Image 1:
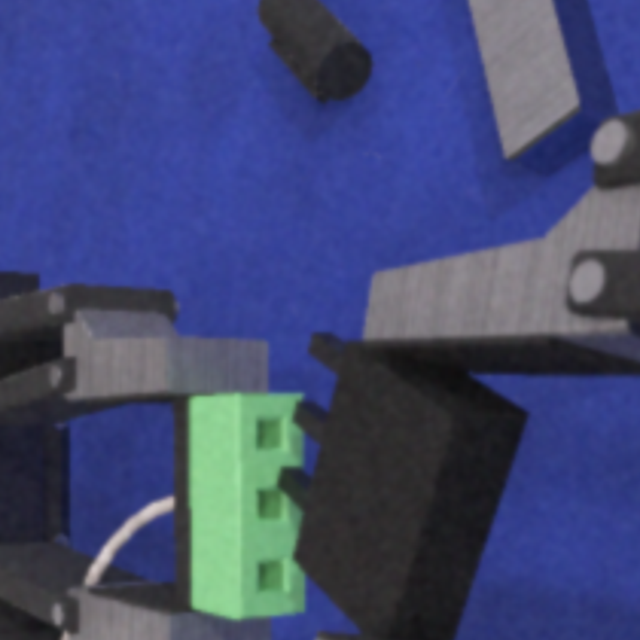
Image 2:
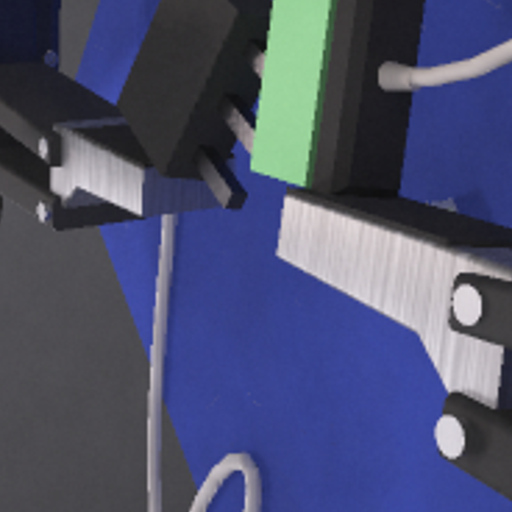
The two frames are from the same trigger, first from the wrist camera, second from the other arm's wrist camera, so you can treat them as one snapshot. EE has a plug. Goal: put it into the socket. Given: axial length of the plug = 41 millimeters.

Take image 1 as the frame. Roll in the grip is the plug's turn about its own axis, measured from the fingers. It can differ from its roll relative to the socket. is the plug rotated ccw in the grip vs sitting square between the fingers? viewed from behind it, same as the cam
yes
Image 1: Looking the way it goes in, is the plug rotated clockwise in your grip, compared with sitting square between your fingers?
No
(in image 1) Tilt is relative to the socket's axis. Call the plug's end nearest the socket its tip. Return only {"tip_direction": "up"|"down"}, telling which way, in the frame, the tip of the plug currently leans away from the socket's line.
{"tip_direction": "up"}
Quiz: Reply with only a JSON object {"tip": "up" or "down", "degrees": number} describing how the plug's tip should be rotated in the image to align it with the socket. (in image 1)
{"tip": "down", "degrees": 27}
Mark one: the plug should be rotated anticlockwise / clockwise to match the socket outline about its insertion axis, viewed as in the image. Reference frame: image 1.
clockwise
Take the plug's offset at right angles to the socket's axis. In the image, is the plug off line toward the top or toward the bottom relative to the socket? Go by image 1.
Toward the top
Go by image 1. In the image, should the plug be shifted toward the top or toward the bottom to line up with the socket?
Toward the bottom
